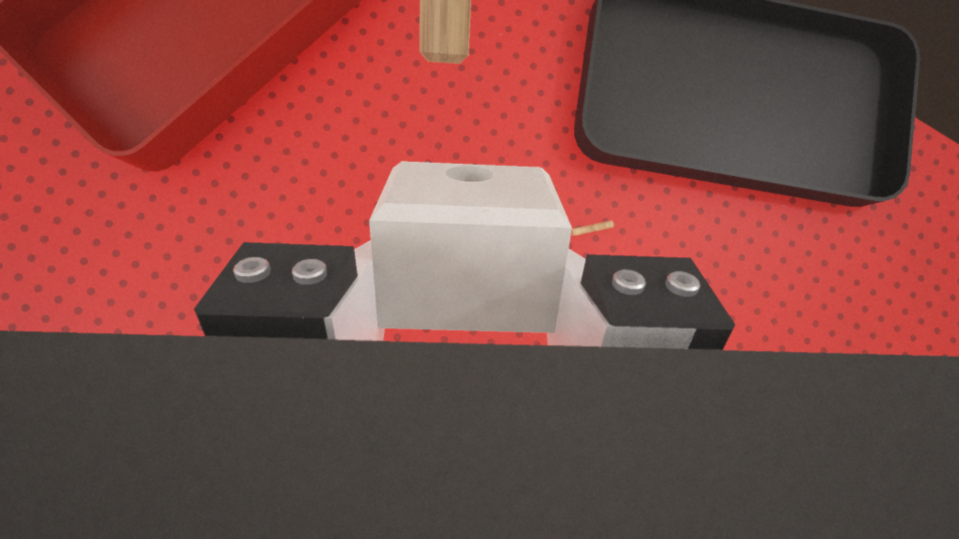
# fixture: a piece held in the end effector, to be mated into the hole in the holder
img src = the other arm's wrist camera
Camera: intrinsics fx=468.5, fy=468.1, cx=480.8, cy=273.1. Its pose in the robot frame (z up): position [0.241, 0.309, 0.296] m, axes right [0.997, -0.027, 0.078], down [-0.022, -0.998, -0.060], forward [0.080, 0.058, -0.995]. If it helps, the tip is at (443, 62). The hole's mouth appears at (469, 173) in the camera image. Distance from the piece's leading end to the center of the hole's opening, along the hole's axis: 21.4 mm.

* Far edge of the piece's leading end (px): (444, 62)
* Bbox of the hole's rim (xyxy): [445, 165, 493, 181]
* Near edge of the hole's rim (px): (469, 181)
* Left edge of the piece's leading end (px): (427, 61)
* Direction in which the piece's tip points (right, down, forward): [-0.06, 0.91, 0.41]
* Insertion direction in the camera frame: [-0.05, 0.86, 0.51]
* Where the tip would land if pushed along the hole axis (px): (443, 173)
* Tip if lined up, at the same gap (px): (473, 63)
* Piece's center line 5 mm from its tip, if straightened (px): (444, 32)

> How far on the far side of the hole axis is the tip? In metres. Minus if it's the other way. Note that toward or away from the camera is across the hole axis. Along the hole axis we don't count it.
-0.001

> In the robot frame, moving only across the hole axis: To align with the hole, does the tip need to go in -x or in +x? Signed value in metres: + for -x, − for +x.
-0.006

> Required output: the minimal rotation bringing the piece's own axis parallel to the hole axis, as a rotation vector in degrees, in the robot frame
[6, -1, 1]

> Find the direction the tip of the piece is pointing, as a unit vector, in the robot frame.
[-0.05, -0.88, -0.47]

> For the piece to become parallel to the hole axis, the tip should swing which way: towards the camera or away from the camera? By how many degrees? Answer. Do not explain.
Away, 6°

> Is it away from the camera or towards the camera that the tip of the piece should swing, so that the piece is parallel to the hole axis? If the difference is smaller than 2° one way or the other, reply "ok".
Away

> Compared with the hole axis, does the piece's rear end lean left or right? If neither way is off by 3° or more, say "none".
none
